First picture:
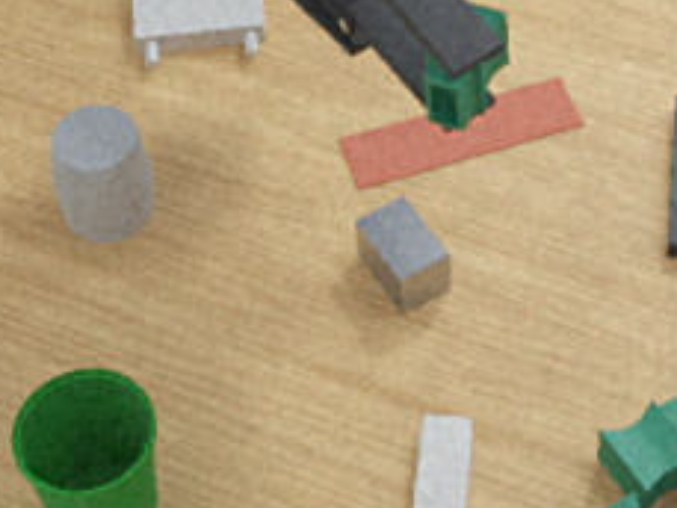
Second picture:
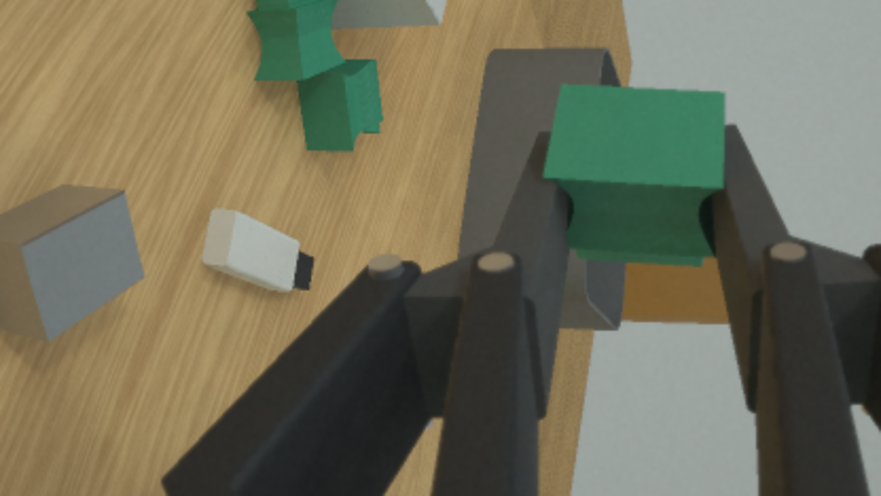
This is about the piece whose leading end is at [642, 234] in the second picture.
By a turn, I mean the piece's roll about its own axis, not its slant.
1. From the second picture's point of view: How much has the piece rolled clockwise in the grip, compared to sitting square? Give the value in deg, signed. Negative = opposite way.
7

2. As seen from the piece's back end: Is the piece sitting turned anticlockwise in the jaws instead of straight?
no

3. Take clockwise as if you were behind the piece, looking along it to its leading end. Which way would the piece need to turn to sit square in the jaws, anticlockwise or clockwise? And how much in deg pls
7 degrees anticlockwise

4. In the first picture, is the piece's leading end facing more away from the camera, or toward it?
toward

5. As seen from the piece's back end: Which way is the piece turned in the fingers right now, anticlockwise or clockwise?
clockwise
